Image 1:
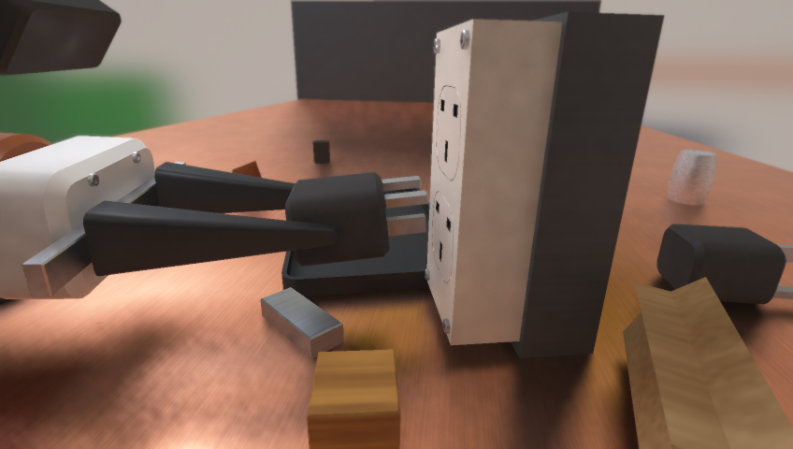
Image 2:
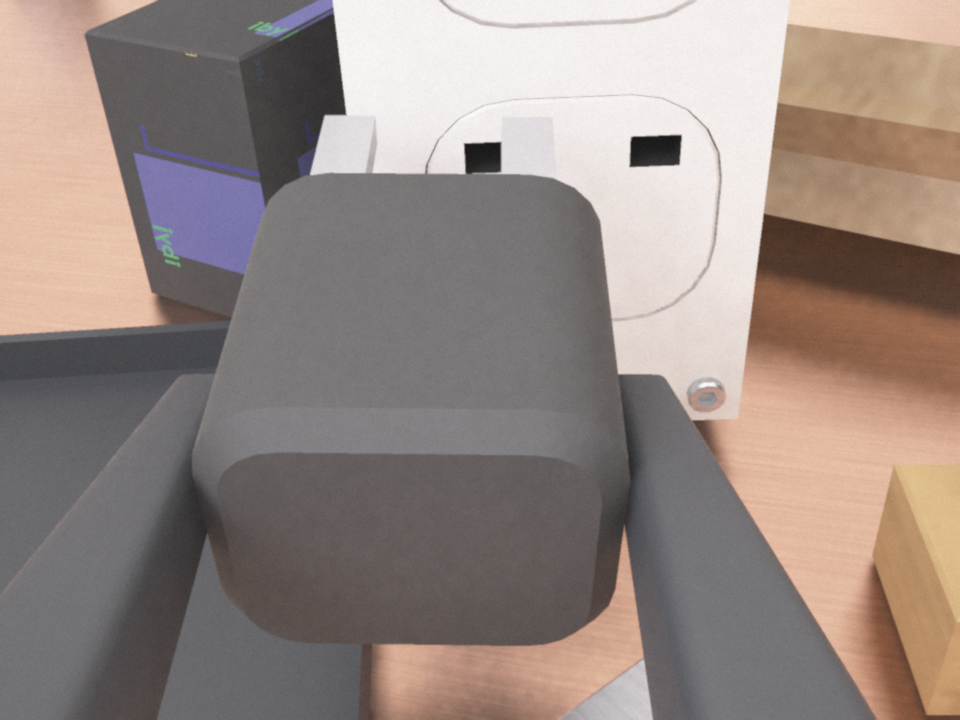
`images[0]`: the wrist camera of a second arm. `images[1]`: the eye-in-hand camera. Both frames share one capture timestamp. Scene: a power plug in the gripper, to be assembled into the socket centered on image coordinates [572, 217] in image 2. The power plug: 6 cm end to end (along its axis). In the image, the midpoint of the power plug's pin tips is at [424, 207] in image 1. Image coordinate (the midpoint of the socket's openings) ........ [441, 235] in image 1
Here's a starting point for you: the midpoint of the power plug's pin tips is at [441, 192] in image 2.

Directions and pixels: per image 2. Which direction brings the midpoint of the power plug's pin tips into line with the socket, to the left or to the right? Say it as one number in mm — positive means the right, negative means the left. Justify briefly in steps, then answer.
Tip at [441, 192], socket at [572, 217]
Gap along the axis ≈ 4.5 mm
Pushed straight in, it lands at [441, 177]
Its miss has a component of 127.9 px to the left
Scale that way ≈ 7.33 px/mm
Offset = 127.9 / 7.33 = 17.4 mm
Answer: 17.4
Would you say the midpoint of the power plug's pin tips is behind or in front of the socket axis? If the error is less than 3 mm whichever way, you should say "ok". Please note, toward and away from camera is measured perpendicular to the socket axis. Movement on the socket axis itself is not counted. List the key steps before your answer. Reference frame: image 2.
Image 2: tip at [441, 192], socket at [572, 217]
Image 1: tip at [424, 207], socket at [441, 235]
Let g be the gap along the axis, d the offset away from image 2's camera, and s the offset to the right in image 2
s ≈ -17.4 mm
In image 2 it looks -5.9 mm out along the axis: 0.48 g + 0.87 d + 0.1 s = -5.9
In image 1 it looks 7.3 mm out along the axis: 0.98 g + 0.08 d - 0.2 s = 7.3
Solving: g = 4.5 mm, d = -7.3 mm
Answer: In front
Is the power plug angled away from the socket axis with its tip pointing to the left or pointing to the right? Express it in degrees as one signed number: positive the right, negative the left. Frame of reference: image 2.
1
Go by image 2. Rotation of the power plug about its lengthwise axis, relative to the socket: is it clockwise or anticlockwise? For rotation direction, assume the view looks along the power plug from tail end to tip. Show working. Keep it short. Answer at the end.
Across its tip, its midline runs from [333, 191] to [548, 193]
Matched to the socket, that would run from [334, 195] to [548, 189]
So it's rolled about 2° clockwise
Answer: Clockwise
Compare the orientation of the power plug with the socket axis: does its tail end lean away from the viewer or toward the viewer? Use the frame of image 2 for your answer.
Away
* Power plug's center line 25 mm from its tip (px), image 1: [371, 213]
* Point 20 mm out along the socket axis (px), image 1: [395, 237]
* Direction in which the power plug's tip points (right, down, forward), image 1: [0.99, -0.11, 0.06]
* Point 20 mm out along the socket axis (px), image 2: [583, 295]
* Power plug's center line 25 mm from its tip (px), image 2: [431, 313]
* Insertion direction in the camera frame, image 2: [0.00, -0.59, 0.81]
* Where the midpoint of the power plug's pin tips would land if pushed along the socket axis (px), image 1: [434, 207]
